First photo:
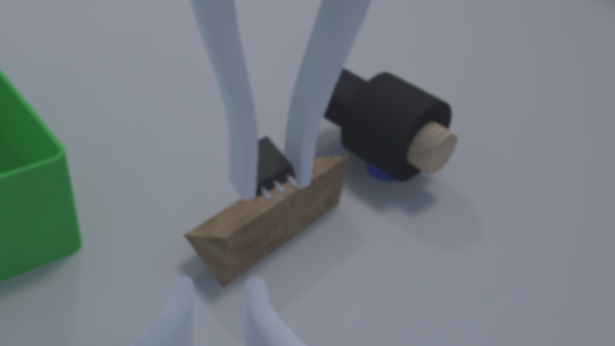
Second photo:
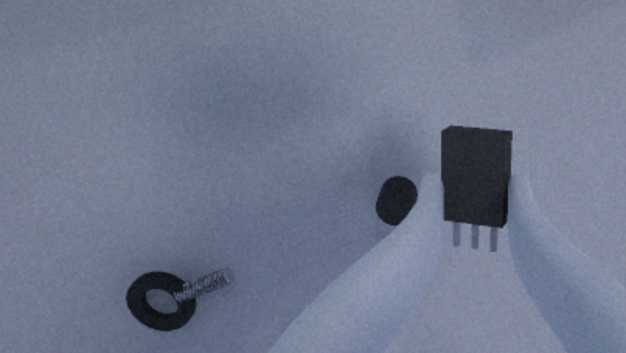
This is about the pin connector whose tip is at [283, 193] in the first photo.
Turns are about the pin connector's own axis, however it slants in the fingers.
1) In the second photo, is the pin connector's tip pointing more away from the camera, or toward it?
Away
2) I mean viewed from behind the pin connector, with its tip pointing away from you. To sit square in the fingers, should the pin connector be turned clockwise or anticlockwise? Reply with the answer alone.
Anticlockwise
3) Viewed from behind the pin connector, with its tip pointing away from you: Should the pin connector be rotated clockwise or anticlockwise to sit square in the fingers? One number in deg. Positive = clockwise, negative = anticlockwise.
-18
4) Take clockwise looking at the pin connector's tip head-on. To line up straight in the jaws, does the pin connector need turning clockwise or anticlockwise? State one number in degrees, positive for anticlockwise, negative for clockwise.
-18
